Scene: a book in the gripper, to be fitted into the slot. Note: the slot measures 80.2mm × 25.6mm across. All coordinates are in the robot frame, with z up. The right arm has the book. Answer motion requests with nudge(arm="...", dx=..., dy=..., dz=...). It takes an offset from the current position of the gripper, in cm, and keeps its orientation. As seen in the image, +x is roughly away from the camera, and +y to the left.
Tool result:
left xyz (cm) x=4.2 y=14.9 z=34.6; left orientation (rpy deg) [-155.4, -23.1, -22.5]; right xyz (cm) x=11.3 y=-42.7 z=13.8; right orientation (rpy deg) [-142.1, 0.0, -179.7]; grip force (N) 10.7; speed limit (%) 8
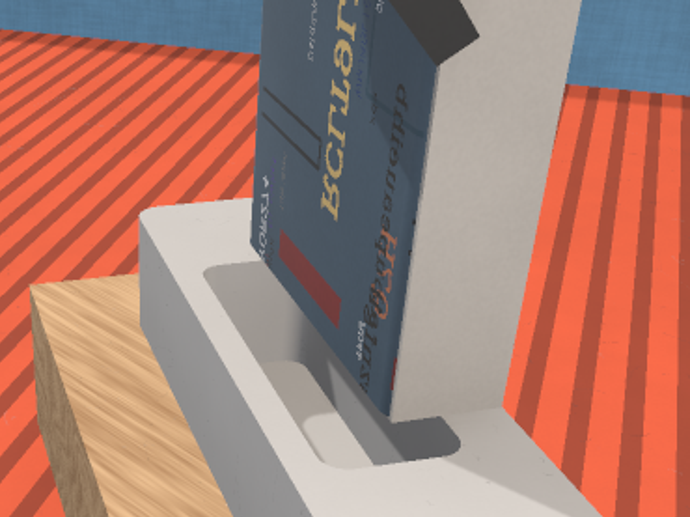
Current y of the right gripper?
-42.7
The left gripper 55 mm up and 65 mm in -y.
nudge(arm="left", dx=0.0, dy=-6.5, dz=5.5)
